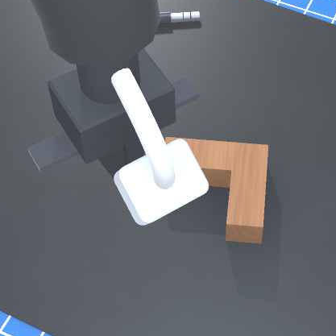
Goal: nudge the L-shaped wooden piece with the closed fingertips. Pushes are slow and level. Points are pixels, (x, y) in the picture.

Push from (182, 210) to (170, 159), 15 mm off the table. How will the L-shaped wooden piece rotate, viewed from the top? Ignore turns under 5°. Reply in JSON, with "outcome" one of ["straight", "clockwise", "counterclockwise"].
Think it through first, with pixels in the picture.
In the picture, it goes mostly up.
The center of mass is at (226, 179).
The push's line passes left of the center of mass.
Pushing up, left of the center of mass, turns it clockwise.
Answer: {"outcome": "clockwise"}
